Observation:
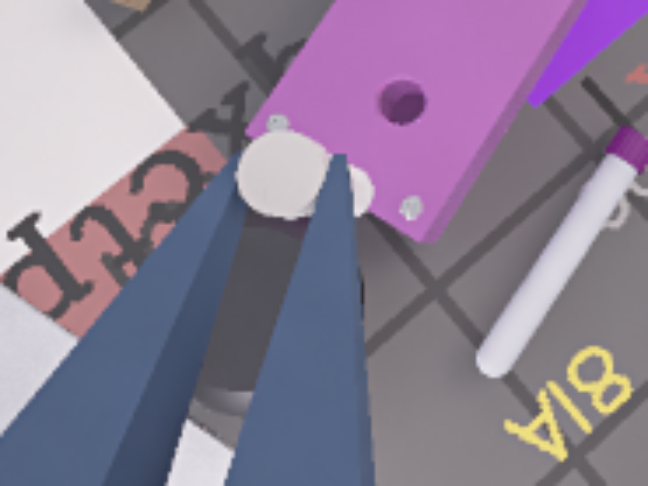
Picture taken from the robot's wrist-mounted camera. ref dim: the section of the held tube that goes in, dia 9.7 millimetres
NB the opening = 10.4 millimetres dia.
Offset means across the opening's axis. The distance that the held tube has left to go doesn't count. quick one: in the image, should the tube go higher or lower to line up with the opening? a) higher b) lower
a

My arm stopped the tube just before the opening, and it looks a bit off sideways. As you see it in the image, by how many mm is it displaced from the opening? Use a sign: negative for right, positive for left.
+3.3 mm

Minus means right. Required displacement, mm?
-3.3 mm

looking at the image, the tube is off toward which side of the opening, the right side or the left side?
the left side
